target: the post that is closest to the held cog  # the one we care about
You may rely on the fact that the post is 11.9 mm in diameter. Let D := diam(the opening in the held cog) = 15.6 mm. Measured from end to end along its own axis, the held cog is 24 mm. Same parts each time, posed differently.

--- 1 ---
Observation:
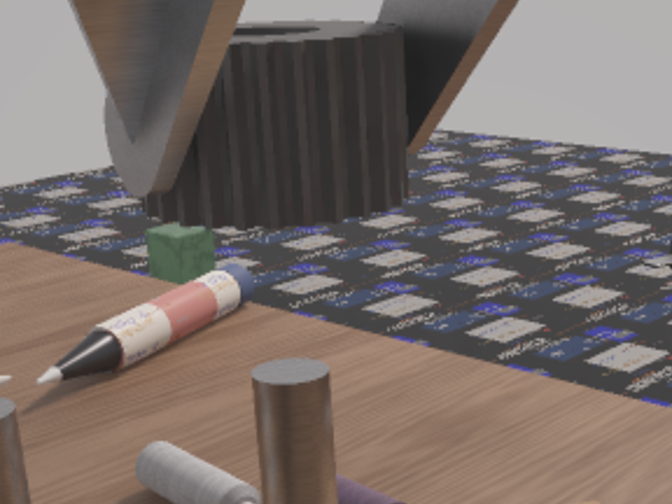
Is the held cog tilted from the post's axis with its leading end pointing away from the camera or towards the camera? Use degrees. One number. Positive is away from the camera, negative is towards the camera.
0
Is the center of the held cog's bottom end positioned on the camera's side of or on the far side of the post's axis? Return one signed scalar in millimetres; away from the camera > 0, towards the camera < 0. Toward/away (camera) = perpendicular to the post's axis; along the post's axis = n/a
0.0
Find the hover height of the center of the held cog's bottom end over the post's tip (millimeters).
26.2

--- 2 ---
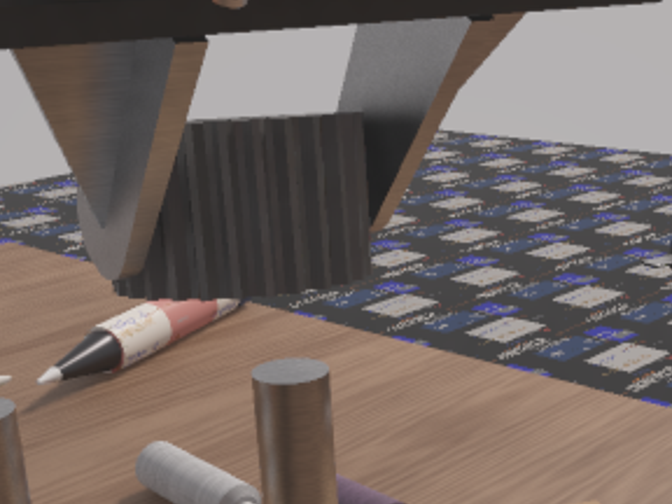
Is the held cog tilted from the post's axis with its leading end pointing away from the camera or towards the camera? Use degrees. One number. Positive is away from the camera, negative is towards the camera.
-7
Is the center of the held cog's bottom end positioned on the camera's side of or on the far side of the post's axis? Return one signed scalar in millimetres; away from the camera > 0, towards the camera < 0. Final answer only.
2.4
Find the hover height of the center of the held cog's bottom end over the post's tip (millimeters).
14.0

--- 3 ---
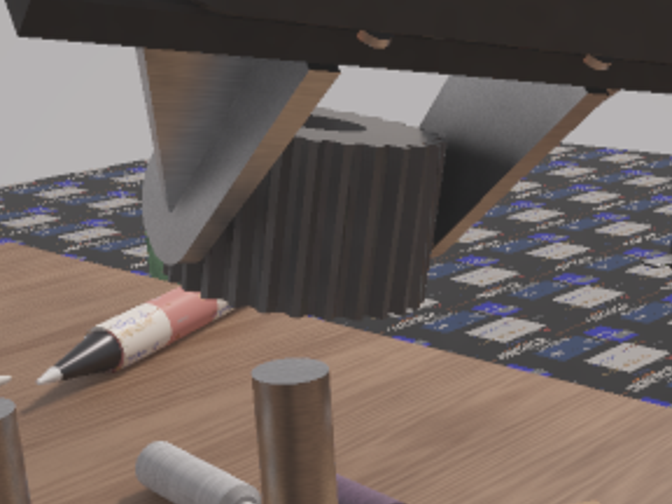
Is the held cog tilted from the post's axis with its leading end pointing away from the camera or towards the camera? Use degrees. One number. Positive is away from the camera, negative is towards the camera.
-1
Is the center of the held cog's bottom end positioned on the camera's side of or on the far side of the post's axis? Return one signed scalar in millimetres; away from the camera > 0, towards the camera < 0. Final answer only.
-1.5
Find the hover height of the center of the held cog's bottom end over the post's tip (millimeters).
14.2

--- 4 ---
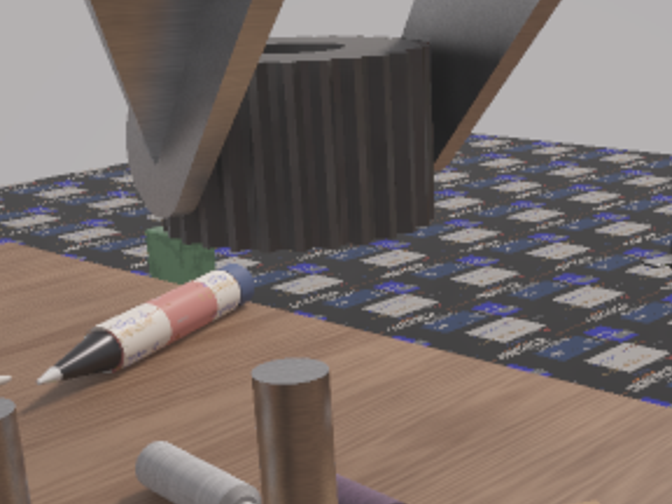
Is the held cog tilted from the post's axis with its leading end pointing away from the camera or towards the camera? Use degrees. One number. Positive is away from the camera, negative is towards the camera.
0
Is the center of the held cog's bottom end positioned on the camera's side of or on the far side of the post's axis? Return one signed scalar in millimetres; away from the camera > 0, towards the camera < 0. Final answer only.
-4.6
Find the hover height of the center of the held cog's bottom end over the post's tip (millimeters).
24.2

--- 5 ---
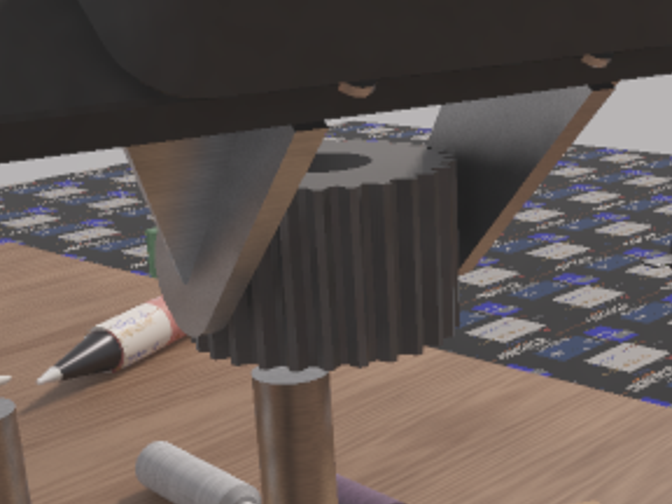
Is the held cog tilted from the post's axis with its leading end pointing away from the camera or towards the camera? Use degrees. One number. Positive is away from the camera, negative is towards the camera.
0
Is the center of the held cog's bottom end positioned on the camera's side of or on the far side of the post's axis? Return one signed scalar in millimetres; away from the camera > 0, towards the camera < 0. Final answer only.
-9.4
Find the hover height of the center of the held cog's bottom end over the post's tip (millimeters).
9.5

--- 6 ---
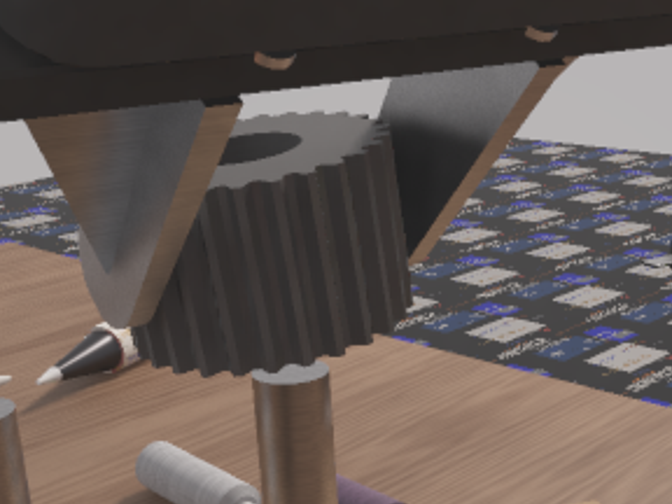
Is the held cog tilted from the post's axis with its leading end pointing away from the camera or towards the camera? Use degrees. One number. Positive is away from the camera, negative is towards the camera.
4
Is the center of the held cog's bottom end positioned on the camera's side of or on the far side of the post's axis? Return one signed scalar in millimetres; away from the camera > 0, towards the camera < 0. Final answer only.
-15.9
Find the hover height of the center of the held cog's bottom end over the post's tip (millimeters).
13.4
